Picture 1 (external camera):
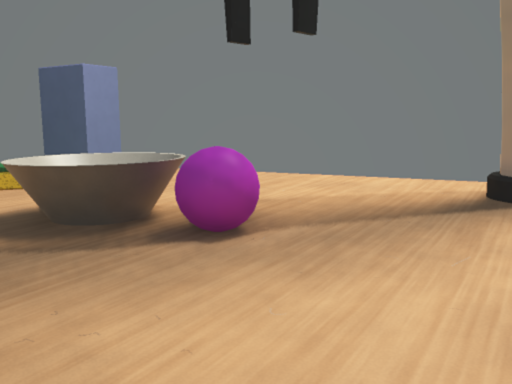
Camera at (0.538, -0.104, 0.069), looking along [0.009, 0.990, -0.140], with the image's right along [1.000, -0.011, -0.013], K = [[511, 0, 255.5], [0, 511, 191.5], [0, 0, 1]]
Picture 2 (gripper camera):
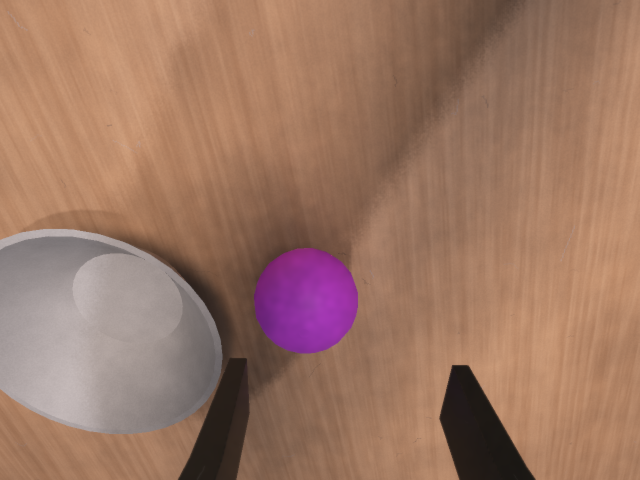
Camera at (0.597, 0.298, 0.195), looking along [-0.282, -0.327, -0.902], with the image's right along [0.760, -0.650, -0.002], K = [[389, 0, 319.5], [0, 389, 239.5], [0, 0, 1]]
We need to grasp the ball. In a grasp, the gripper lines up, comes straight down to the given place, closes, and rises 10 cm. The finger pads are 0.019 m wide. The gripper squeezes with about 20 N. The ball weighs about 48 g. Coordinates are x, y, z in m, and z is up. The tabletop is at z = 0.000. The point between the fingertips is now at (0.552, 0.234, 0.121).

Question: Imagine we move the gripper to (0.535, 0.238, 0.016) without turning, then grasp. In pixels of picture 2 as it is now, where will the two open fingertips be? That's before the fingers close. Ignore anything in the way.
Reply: (255, 238) and (355, 242)

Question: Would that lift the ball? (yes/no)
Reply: no

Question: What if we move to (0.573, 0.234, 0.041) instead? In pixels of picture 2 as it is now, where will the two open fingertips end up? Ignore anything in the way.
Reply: (314, 218) and (433, 223)

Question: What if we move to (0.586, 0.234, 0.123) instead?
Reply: (353, 320) and (574, 328)

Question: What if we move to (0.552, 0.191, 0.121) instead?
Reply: (353, 469) and (525, 474)

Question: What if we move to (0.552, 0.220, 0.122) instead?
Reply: (285, 419) and (475, 424)
